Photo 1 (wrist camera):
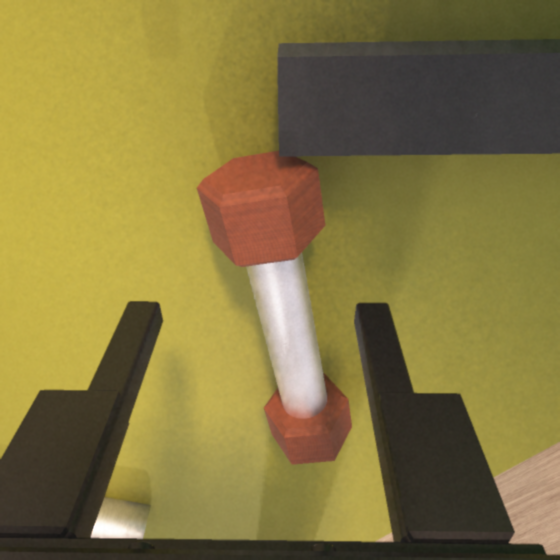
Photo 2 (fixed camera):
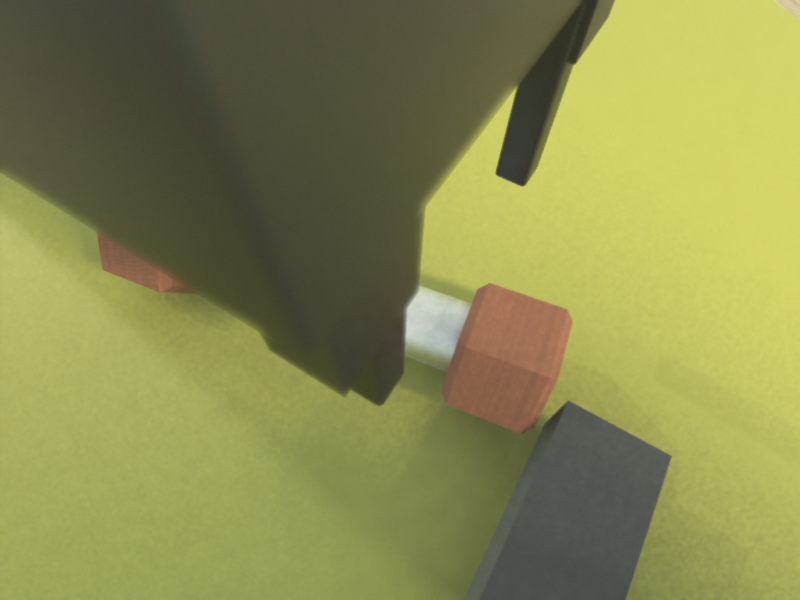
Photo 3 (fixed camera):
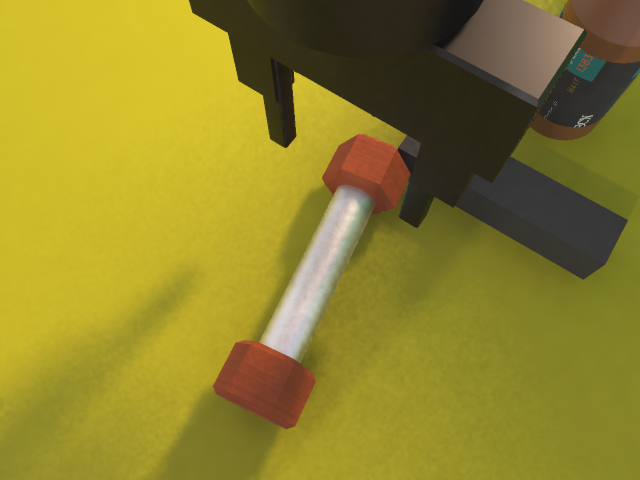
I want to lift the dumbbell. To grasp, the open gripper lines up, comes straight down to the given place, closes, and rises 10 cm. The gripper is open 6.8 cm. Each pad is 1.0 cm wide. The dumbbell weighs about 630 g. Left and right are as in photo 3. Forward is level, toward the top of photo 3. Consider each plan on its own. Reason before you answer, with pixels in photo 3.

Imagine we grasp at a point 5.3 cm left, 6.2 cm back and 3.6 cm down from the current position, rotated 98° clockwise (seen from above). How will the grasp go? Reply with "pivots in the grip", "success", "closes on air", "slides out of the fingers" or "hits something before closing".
Open fingertips: [198, 358] and [290, 266]
Their height above the table: 1.9 cm
Way in: a finger hits the dumbbell at [308, 253].
Answer: hits something before closing

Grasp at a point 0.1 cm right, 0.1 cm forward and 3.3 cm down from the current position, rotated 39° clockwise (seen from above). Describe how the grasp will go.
Open fingertips: [328, 151] and [363, 255]
Their height above the table: 2.2 cm
Way in: clear.
The fingers overlap it by 1.8 cm from their tips.
They meet a corner or a slope.
That's too steep for friction to hold.
Answer: It slips out of the fingers as they lift.

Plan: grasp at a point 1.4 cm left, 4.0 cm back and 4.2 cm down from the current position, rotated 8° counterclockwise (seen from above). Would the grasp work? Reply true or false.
Open fingertips: [264, 251] and [374, 302]
Their height above the table: 1.3 cm
Way in: clear.
The fingers overlap it by 1.9 cm from their tips.
Width at the pads: 2.3 cm
Once gripped, the pads press on it head-on.
Weight: about 630 g
Center of mass: [319, 272], 0.0 cm horizontally from the middle of where it's gripped
The pads can hold that.
Answer: true

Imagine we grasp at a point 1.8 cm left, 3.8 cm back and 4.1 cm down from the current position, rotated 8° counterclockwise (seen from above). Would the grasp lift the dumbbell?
Open fingertips: [257, 246] and [366, 297]
Their height above the table: 1.4 cm
Way in: clear.
The fingers overlap it by 1.8 cm from their tips.
Width at the pads: 2.3 cm
Once gripped, the pads press on it head-on.
Weight: about 630 g
Center of mass: [319, 272], 0.0 cm horizontally from the middle of where it's gripped
The pads can hold that.
Answer: Yes

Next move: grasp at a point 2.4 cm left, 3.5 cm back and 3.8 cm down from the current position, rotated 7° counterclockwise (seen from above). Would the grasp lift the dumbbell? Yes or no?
Open fingertips: [247, 238] and [356, 292]
Their height above the table: 1.8 cm
Way in: clear.
The fingers overlap it by 1.4 cm from their tips.
Width at the pads: 2.3 cm
Once gripped, the pads press on it head-on.
Weight: about 630 g
Center of mass: [319, 272], 0.0 cm horizontally from the middle of where it's gripped
The pads can hold that.
Answer: Yes
